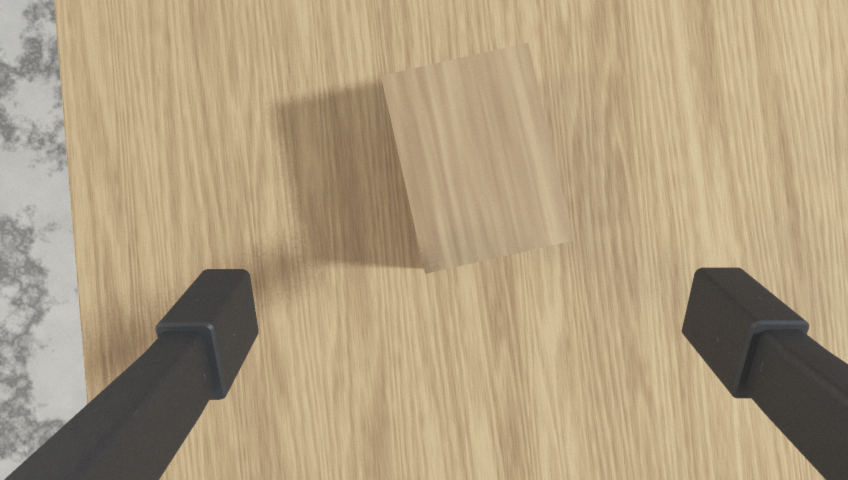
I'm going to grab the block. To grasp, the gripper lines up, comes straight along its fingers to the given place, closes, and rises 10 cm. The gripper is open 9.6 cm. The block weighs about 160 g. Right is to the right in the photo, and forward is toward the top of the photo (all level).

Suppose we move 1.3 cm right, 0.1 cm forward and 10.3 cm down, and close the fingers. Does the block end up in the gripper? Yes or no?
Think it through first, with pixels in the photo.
Open fingertips: (364, 278) and (595, 277)
Their height above the table: 3.4 cm
Way in: clear.
The fingers overlap it by 0.7 cm from their tips.
They meet a corner or a slope.
That's too steep for friction to hold.
Answer: No

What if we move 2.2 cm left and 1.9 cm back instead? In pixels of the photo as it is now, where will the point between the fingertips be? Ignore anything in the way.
(370, 388)

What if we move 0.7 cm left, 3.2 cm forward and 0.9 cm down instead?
(437, 166)
